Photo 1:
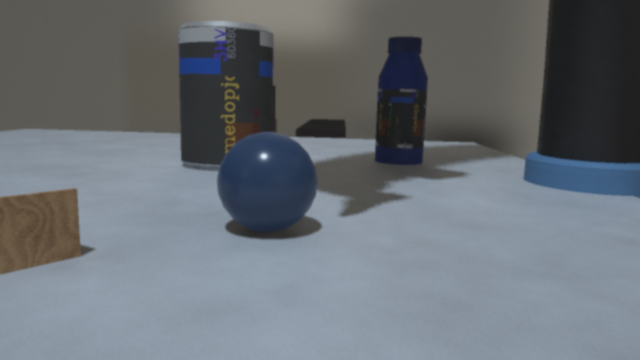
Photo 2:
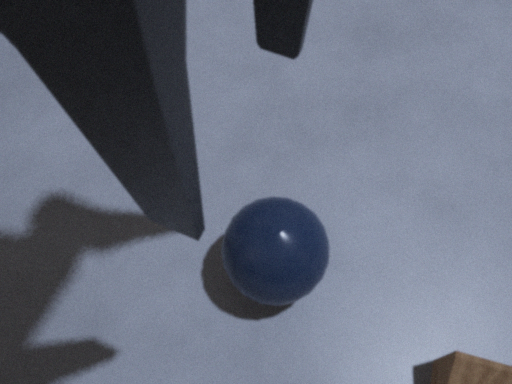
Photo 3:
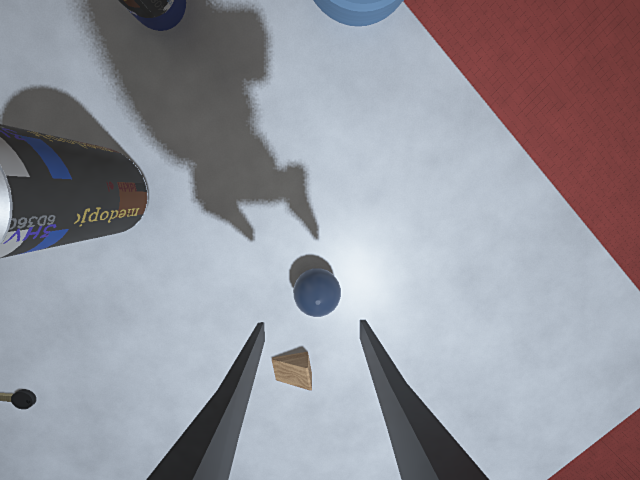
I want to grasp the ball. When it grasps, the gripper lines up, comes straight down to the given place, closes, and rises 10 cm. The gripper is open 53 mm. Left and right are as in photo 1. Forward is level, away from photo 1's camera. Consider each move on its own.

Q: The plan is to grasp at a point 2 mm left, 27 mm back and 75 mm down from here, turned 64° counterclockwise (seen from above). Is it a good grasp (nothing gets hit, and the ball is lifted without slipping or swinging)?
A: No

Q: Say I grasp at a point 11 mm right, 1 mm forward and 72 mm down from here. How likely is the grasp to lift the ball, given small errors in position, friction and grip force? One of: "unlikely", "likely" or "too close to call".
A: unlikely

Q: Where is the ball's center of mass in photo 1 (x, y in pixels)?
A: (267, 182)

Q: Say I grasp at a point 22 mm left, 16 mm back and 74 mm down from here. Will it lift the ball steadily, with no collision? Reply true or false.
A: false

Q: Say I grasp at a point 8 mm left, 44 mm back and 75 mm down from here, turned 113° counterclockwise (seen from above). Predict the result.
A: A finger hits the ball on the way in.

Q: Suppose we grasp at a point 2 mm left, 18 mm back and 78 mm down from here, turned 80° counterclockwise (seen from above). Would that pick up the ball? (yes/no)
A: yes

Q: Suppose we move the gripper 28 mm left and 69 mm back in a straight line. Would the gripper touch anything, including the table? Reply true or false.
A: false

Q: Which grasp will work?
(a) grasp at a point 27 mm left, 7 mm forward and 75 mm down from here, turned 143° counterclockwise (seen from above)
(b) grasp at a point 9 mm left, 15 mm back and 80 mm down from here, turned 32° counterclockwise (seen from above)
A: (b)

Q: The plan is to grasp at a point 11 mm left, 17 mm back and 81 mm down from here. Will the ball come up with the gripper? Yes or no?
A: Yes
